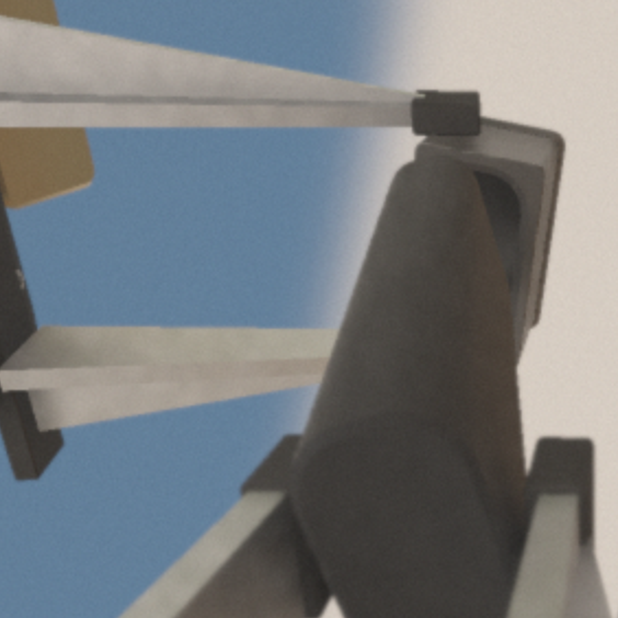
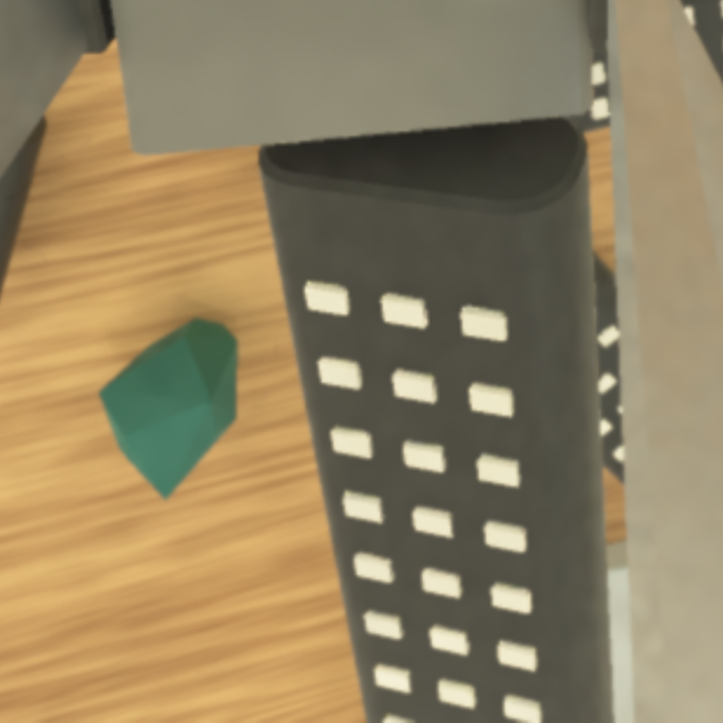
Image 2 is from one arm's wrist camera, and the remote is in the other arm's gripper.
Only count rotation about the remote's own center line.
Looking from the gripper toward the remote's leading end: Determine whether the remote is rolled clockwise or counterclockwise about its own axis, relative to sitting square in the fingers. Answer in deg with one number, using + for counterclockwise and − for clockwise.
13.3

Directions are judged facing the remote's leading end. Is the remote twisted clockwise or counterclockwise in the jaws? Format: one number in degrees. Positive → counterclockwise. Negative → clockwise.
-13.3

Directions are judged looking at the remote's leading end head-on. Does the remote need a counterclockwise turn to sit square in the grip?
yes

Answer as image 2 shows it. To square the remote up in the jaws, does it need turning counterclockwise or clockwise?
counterclockwise
